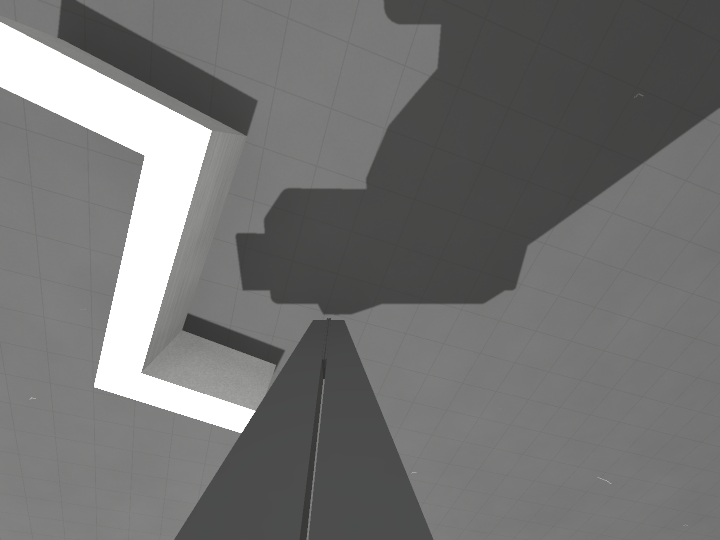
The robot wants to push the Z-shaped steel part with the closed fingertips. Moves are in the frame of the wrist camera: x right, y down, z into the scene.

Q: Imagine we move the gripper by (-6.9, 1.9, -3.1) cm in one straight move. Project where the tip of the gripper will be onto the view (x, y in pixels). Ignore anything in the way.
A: (120, 400)

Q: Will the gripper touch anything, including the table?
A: No
